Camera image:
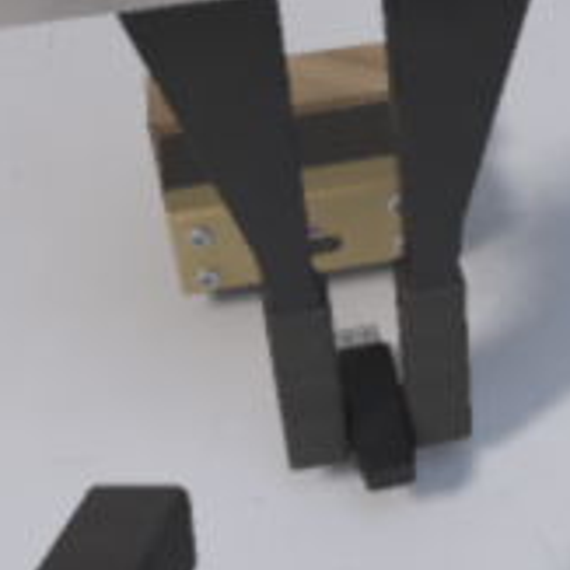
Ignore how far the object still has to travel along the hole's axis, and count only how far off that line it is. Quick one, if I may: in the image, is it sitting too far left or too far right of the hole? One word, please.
right

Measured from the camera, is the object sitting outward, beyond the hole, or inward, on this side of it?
Outward

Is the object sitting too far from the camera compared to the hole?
Yes
